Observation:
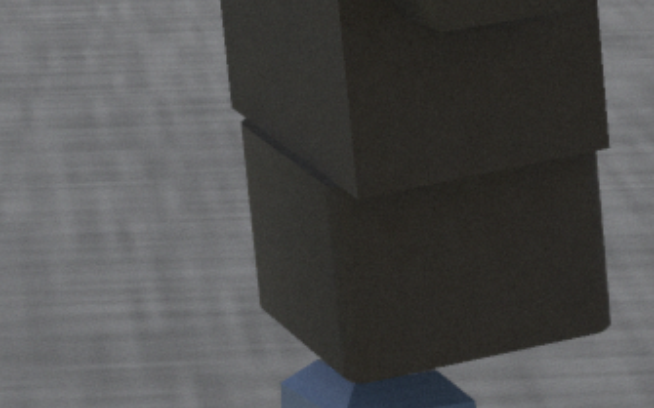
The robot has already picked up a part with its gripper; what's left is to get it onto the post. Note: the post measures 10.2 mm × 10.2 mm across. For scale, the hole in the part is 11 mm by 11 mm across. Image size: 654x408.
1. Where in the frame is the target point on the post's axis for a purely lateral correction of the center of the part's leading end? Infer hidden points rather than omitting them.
[376, 326]
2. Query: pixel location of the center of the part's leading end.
[432, 318]
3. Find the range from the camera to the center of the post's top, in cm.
28.3 cm
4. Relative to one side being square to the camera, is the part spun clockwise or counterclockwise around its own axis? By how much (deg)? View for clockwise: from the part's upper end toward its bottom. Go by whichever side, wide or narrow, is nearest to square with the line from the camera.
Counterclockwise, 20°
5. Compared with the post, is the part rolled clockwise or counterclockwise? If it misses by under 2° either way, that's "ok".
Clockwise
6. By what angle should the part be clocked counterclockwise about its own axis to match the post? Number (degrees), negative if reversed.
5
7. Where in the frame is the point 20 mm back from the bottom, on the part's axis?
[406, 43]
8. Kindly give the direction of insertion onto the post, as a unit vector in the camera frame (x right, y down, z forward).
[0.03, 0.98, 0.18]
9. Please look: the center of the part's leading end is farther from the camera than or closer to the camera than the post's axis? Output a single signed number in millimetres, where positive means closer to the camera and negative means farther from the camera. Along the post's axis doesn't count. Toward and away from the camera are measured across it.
-2
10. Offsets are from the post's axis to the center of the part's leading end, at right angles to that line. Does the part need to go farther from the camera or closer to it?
Closer to the camera, by 2 mm.
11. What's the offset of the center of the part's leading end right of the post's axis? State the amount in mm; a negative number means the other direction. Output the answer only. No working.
4
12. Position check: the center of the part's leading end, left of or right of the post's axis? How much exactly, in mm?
Right, 4 mm
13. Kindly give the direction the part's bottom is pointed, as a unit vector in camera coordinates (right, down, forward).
[0.11, 0.97, 0.24]
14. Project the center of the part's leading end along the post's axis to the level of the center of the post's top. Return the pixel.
[433, 356]
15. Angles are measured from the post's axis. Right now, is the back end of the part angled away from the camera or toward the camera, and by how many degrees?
Toward the camera, 4 degrees
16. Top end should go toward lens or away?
away
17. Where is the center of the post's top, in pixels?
[376, 365]
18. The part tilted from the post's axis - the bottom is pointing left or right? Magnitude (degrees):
Right, 4°
